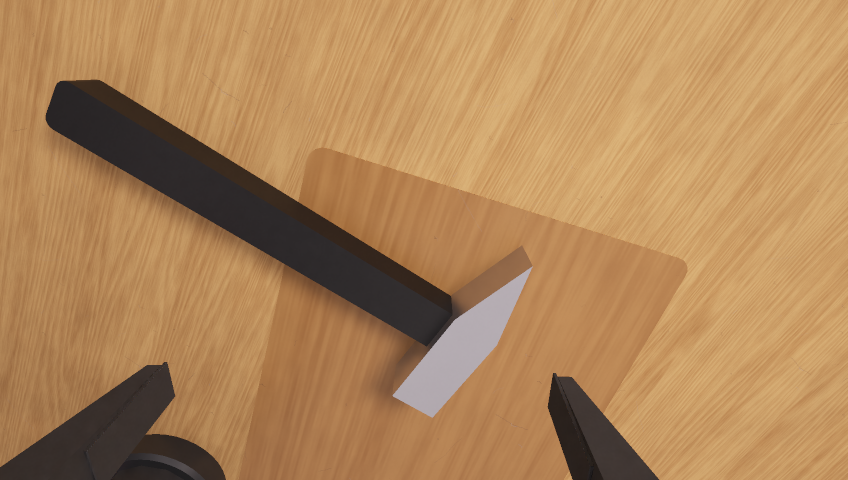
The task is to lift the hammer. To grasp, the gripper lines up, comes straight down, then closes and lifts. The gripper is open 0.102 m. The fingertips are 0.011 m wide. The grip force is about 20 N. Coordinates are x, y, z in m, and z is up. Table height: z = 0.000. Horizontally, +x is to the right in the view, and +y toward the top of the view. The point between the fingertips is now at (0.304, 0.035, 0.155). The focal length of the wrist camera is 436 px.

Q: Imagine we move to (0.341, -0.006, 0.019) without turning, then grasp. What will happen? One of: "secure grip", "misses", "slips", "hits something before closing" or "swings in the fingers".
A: hits something before closing

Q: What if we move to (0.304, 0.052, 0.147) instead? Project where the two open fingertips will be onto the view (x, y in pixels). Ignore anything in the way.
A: (173, 311) and (549, 321)

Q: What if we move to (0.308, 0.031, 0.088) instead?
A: (270, 280) and (516, 287)
